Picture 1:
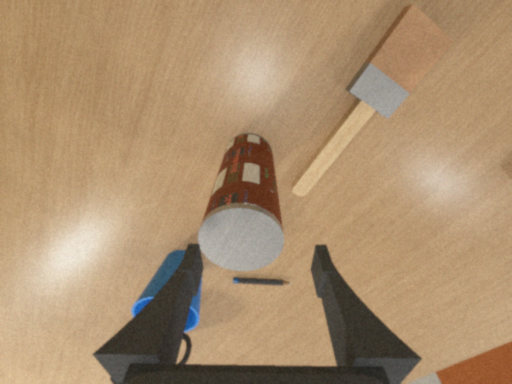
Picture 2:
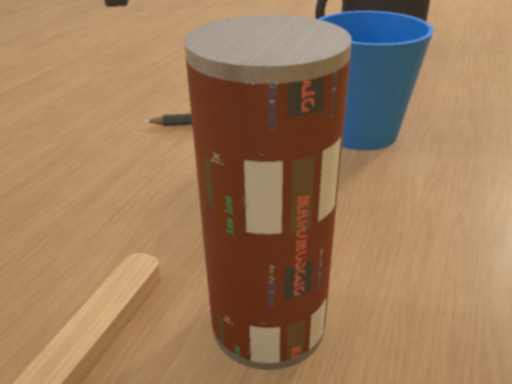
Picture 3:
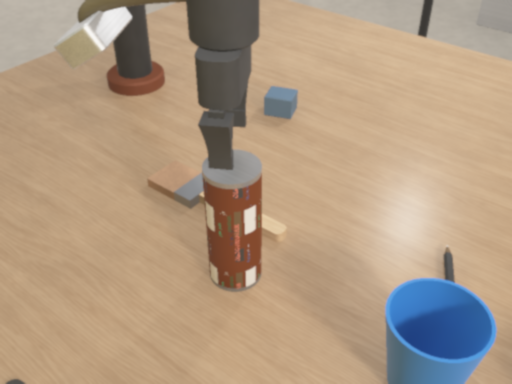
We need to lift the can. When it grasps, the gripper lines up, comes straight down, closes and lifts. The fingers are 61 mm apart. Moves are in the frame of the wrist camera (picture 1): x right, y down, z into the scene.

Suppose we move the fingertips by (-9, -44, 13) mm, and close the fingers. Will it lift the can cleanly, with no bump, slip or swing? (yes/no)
no

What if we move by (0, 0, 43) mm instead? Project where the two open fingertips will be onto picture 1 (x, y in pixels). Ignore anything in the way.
(215, 239) and (298, 240)

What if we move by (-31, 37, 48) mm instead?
(176, 287) and (256, 288)

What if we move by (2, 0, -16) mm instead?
(197, 265) and (324, 267)

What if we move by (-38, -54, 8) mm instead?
(141, 160) and (244, 161)
